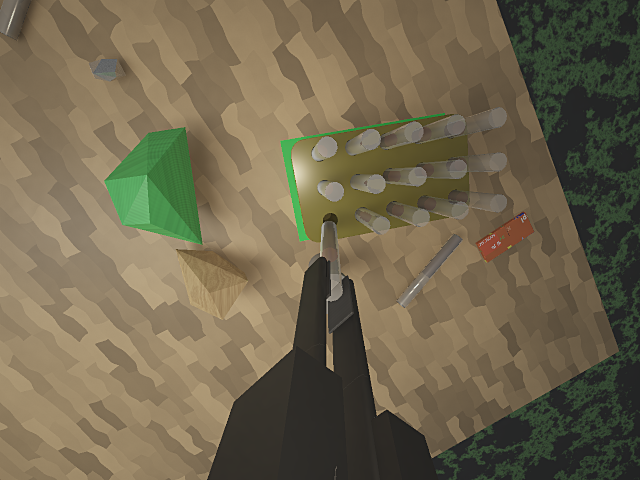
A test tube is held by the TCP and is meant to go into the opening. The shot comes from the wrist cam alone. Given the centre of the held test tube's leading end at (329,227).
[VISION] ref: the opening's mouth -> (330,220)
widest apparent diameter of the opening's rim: 15 px
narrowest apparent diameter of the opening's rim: 15 px
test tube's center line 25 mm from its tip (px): (329,239)
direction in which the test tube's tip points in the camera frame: [0.02, -0.37, 0.93]
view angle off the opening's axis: 12.1 deg
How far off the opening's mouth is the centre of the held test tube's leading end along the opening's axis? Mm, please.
Hard to tell from nearly end-on: about 2 to 26 mm. A side view would settle it.
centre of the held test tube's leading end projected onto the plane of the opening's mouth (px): (327,225)
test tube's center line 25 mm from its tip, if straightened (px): (333,234)
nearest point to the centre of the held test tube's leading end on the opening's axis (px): (332,222)
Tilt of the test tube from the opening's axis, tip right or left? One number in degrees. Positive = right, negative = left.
6.9
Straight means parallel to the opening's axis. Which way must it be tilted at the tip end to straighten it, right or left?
left
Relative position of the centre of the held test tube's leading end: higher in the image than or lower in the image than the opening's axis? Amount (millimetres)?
lower, 4.1 mm
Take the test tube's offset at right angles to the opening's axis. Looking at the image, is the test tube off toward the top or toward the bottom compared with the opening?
It's off toward the bottom of the image.
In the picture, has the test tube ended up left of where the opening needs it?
Yes
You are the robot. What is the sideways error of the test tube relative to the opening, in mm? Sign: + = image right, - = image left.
-2.3 mm
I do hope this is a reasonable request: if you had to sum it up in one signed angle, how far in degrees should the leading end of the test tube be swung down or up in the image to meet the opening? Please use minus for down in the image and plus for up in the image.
-8.2°
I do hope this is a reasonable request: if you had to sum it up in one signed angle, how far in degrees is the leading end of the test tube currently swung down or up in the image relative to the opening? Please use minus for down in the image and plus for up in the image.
+8.2°
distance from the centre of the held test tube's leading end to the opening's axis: 4.7 mm
